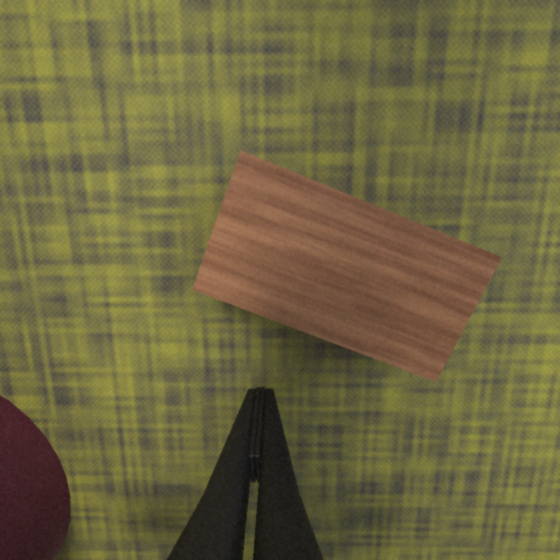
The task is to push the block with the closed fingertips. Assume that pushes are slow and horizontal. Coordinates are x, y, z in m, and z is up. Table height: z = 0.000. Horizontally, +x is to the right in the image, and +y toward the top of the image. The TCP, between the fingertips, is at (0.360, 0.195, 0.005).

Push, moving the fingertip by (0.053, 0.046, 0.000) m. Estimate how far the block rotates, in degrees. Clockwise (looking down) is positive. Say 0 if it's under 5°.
-39

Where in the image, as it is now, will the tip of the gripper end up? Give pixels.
(416, 274)

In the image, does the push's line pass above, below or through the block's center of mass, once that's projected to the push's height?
Below it

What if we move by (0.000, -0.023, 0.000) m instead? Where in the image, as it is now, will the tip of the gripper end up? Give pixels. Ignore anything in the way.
(262, 454)
